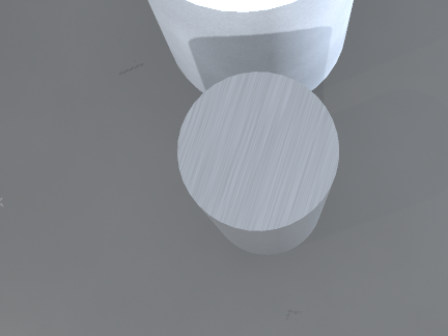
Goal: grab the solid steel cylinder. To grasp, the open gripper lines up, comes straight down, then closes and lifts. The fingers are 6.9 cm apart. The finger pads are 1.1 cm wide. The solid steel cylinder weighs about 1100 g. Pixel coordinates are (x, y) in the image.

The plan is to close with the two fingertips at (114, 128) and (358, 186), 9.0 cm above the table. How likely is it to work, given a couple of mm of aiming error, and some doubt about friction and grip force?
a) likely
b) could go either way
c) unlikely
b
